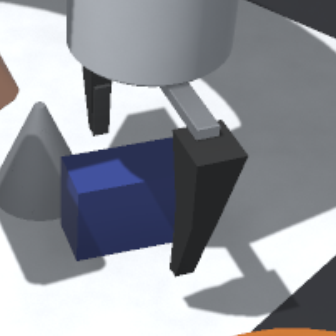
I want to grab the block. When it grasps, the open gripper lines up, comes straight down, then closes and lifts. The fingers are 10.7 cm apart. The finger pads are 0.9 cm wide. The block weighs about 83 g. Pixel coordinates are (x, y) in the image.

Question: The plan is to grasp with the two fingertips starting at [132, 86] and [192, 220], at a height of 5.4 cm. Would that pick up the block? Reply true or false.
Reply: false
